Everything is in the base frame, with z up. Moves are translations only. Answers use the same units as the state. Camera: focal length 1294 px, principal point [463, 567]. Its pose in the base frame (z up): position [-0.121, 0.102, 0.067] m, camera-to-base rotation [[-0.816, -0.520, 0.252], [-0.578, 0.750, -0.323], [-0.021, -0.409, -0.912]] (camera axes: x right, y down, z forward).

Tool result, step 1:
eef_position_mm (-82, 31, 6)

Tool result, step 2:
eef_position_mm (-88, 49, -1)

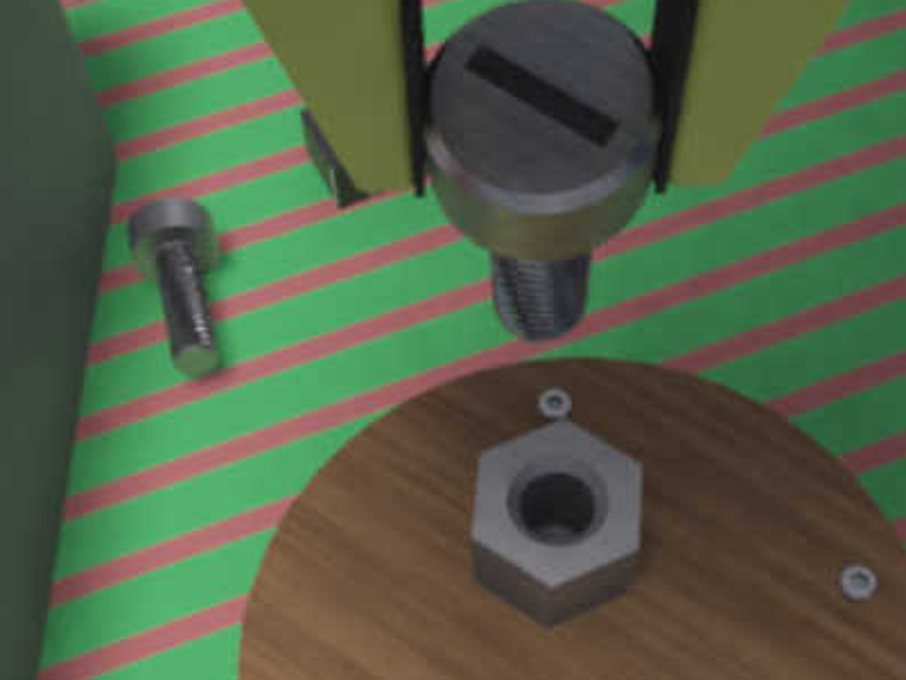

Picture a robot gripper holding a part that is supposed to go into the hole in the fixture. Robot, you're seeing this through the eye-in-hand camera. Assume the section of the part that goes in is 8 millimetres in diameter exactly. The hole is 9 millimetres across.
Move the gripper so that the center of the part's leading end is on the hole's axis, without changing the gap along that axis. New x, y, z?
(-89, 44, -1)

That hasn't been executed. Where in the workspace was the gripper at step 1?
(-82, 31, 6)
